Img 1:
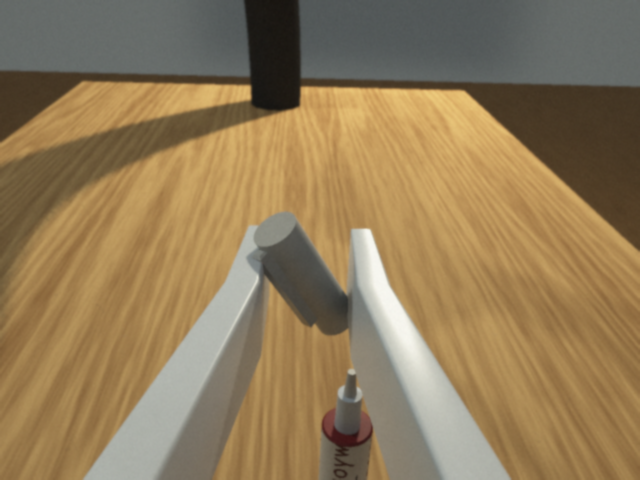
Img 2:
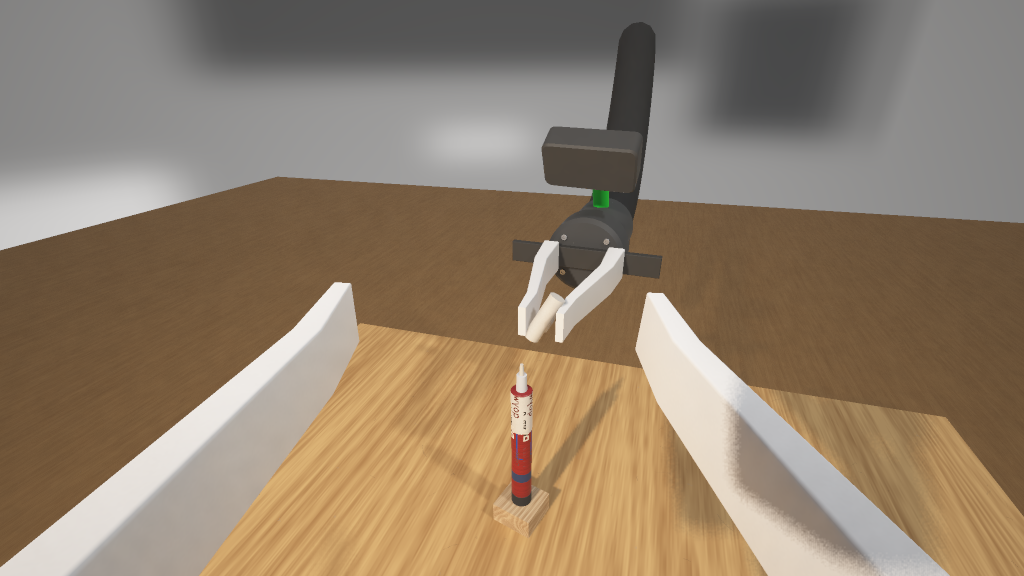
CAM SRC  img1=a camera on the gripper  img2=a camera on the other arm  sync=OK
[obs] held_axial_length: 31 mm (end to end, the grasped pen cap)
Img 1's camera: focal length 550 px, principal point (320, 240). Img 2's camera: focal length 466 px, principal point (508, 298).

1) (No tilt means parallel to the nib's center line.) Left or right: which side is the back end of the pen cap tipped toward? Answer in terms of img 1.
Left
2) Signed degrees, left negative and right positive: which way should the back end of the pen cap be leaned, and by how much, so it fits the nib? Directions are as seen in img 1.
+26°
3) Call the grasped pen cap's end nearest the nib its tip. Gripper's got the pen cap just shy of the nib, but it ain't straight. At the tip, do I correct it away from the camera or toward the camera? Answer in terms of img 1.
Toward
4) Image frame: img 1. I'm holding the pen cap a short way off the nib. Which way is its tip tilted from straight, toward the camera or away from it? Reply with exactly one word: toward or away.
away
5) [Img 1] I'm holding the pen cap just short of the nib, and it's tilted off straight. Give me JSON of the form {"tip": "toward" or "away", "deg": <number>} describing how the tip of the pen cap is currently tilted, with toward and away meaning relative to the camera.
{"tip": "away", "deg": 15}
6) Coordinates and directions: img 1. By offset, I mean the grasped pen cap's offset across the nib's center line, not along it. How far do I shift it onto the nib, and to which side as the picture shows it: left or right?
5 mm to the right
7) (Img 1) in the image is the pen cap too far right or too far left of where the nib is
too far left
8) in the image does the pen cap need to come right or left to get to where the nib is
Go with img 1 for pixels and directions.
right
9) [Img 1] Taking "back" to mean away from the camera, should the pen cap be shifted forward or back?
back
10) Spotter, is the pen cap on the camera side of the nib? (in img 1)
Yes
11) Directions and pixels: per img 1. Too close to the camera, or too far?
Too close.
